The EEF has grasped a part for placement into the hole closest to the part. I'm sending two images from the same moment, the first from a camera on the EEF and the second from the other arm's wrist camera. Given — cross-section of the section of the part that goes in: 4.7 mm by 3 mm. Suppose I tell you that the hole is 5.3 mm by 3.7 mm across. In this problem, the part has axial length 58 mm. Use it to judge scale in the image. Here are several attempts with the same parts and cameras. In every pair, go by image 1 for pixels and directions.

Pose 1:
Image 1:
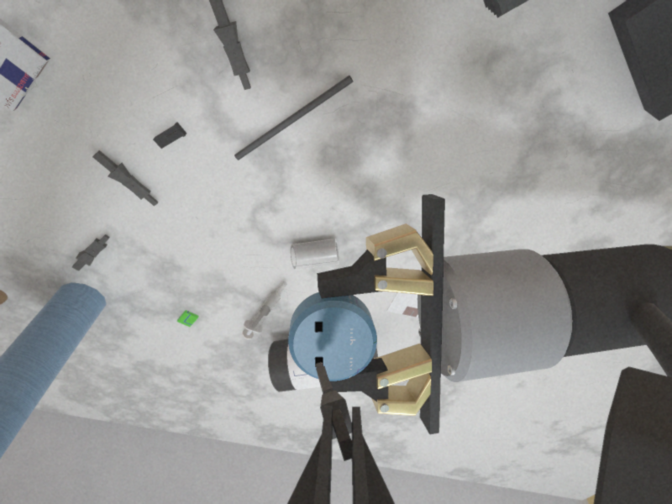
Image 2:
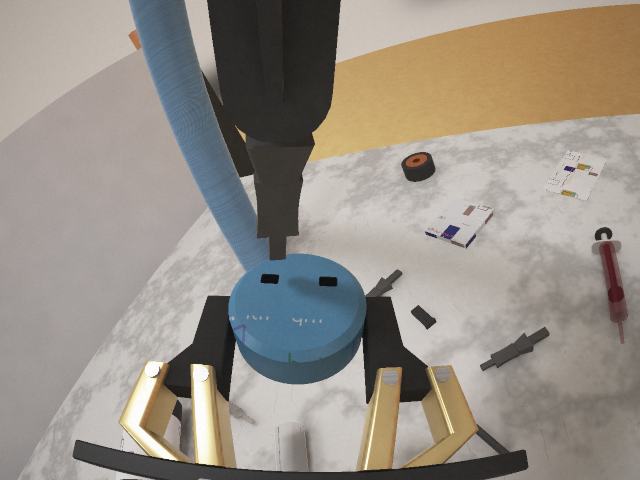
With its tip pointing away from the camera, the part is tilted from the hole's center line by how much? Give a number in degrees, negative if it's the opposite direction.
5
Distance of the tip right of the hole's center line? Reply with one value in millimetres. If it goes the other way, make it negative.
0
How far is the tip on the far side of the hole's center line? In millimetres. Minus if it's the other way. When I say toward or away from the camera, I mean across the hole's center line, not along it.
-3
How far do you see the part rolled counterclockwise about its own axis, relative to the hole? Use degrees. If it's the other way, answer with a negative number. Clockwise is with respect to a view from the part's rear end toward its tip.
13
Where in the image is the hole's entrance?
(319, 362)
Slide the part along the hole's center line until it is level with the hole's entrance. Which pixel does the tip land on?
(319, 356)

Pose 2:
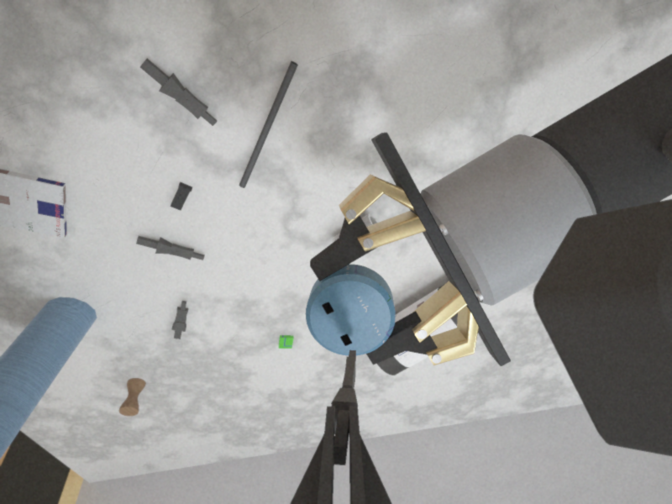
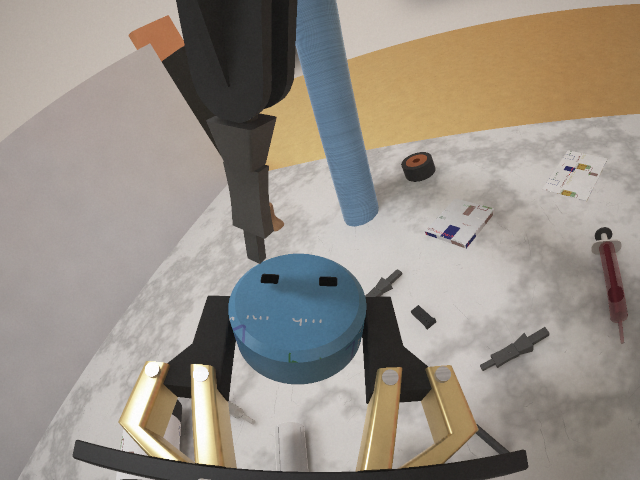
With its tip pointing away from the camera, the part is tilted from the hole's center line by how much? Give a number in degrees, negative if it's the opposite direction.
-2
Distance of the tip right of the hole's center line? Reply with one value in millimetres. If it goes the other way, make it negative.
3
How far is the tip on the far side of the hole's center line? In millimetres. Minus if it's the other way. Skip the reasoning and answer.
1
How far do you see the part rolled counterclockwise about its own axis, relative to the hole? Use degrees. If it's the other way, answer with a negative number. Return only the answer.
-28
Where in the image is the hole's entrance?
(346, 340)
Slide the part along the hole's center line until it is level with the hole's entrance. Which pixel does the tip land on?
(353, 341)

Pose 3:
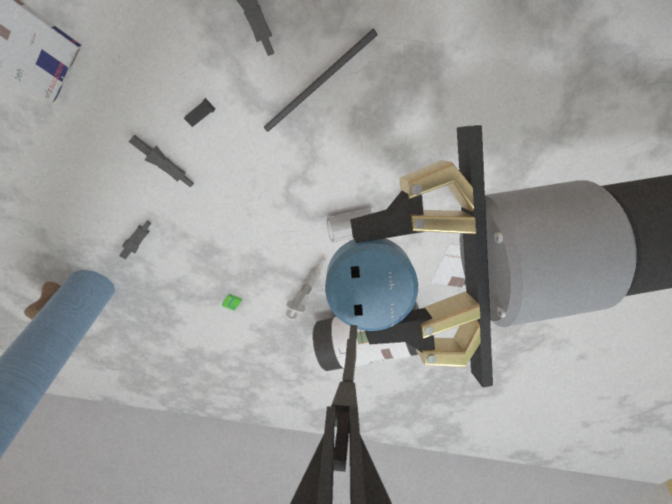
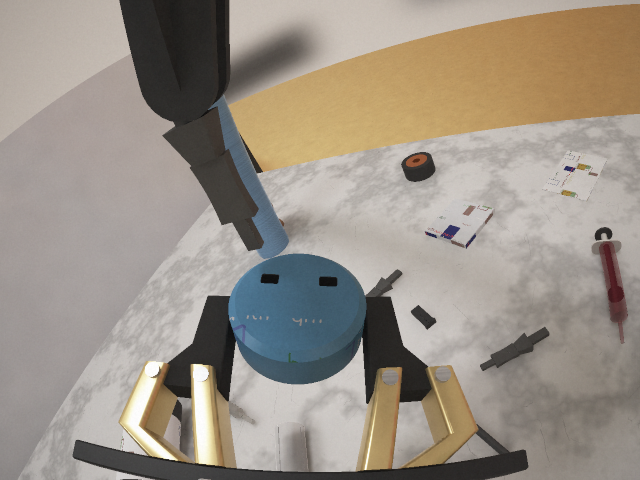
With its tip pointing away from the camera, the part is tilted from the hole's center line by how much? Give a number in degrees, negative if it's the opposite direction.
-22
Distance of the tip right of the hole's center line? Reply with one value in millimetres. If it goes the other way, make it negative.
-2
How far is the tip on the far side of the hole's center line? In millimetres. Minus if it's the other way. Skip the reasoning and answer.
3
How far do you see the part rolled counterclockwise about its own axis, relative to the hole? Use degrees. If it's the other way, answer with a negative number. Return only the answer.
-5
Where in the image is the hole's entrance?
(358, 310)
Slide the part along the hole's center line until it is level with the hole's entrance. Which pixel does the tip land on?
(353, 317)

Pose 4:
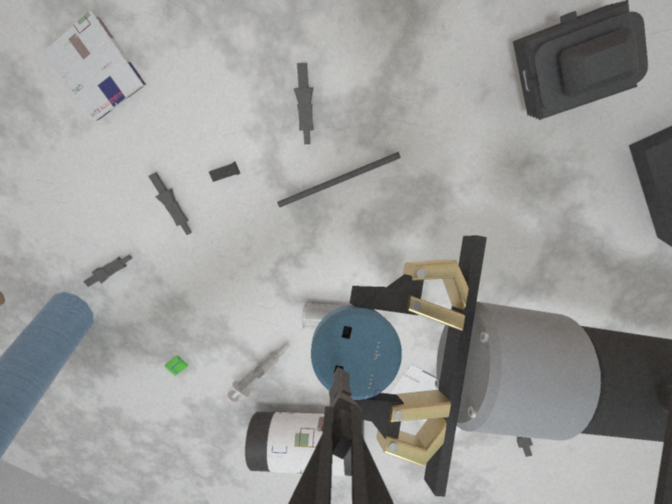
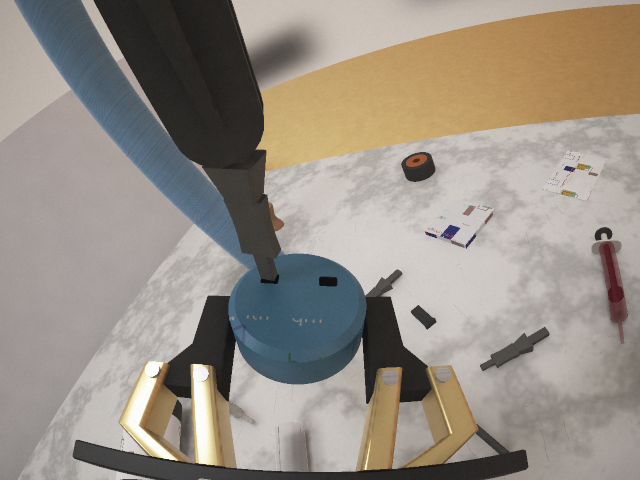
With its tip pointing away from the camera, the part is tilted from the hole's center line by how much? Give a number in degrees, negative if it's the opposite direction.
-7
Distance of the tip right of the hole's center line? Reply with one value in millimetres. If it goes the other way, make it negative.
0
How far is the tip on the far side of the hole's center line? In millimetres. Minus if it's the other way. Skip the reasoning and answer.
0
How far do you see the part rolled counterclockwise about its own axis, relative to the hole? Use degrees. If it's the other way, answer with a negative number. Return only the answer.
-16
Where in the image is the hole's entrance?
(338, 371)
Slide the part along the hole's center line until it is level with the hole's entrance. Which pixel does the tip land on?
(338, 372)

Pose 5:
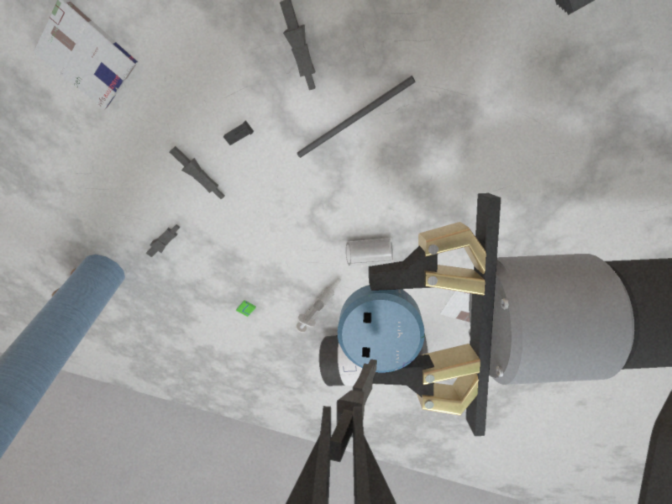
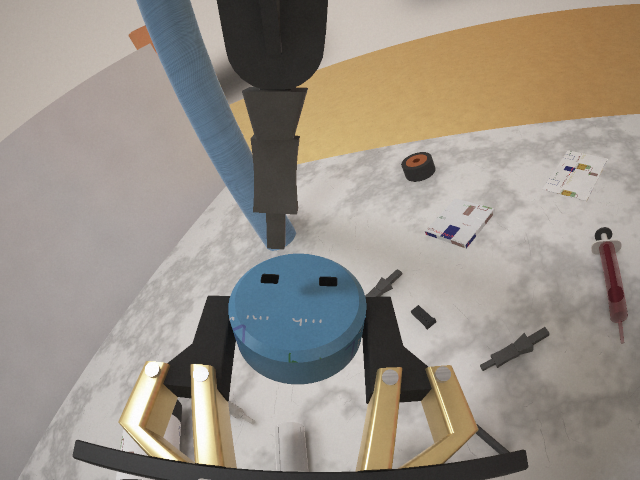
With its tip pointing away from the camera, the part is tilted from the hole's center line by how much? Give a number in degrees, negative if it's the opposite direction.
2
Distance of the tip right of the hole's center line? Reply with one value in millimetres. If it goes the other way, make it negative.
4
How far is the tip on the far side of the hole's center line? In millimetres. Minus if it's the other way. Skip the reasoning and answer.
-4
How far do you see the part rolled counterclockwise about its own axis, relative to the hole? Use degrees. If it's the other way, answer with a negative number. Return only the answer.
1
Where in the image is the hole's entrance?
(366, 352)
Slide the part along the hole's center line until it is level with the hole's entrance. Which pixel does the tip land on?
(373, 345)
